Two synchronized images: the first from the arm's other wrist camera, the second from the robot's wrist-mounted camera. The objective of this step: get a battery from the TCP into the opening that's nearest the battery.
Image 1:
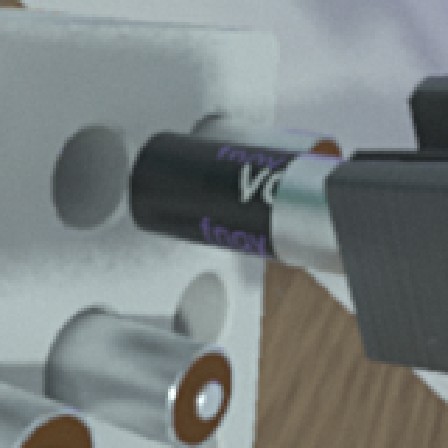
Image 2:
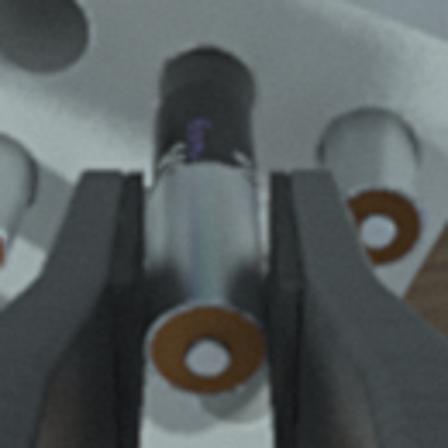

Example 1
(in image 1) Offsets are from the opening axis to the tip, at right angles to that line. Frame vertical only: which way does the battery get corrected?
Toward the bottom
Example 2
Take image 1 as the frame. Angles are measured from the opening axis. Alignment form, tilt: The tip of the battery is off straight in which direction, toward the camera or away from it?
The tip is off straight by 4° toward the camera.
